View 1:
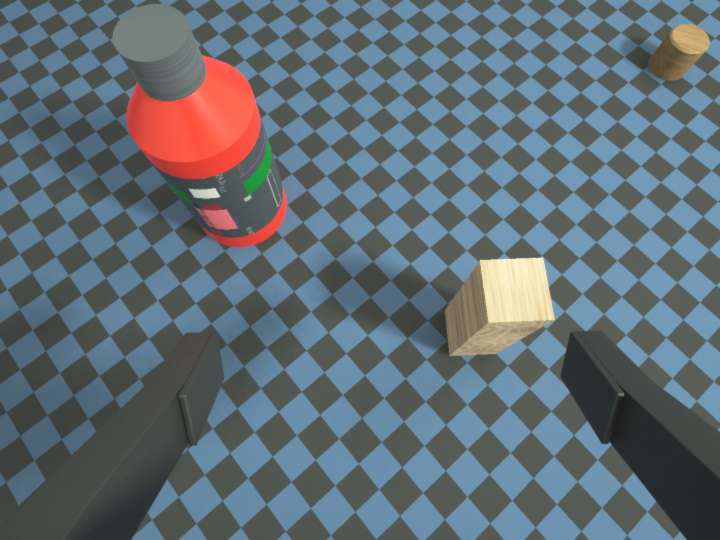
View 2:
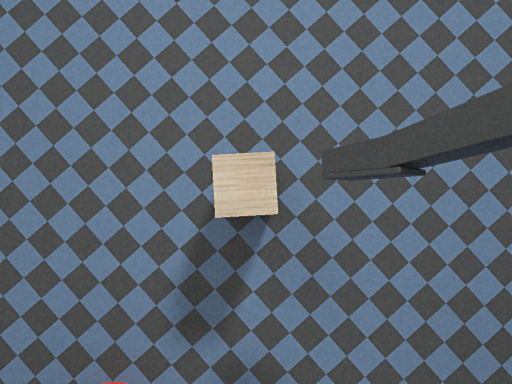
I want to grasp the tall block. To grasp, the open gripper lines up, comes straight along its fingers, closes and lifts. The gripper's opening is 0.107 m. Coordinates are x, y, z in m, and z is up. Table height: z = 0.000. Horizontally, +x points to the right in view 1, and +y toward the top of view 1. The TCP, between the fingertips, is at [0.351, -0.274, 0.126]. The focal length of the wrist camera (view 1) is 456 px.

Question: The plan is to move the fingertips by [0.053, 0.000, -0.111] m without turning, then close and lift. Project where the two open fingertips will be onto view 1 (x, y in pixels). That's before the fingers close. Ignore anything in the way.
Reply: [379, 388] and [577, 387]

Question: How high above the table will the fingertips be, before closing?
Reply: 0.015 m

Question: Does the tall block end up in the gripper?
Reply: No

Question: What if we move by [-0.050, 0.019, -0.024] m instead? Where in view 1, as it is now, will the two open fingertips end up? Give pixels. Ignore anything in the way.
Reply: [113, 313] and [397, 312]

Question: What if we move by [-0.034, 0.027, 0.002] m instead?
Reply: [124, 271] and [450, 269]

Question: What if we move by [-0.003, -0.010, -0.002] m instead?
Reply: [210, 388] and [557, 387]

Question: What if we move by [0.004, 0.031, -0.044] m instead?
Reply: [268, 298] and [520, 297]

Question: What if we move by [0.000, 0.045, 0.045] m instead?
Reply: [187, 148] and [614, 146]

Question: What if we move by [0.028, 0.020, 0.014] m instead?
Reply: [310, 280] and [670, 278]

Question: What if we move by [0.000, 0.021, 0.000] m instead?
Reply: [227, 290] and [554, 288]

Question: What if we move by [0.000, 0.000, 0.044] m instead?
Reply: [164, 324] and [647, 322]
